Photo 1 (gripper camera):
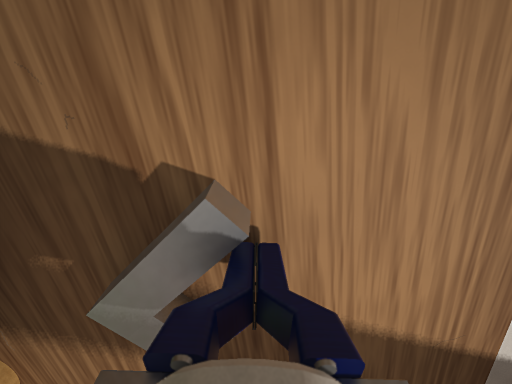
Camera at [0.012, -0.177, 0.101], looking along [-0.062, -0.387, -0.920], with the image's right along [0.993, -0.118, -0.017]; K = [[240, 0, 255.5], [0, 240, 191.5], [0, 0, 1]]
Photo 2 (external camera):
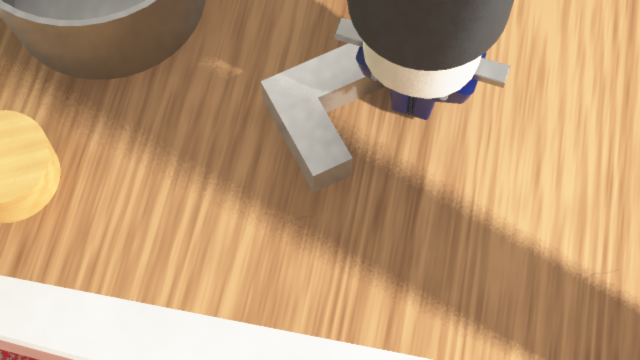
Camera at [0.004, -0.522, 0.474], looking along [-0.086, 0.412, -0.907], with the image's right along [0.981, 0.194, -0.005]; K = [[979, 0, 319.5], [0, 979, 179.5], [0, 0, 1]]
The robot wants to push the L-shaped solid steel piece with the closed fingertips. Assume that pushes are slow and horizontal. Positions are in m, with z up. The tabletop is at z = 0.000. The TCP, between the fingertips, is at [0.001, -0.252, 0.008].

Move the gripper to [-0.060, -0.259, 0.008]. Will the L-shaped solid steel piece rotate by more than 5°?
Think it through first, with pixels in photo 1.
The push goes from [256, 260] to [138, 282].
In photo 1, it goes mostly left.
The center of mass is at [172, 286].
The push's line passes above the center of mass.
Pushing left, above the center of mass, turns it counterclockwise.
Answer: Yes

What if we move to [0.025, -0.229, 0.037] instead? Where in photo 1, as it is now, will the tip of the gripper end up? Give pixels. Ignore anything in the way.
[319, 255]

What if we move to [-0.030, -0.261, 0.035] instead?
[180, 329]
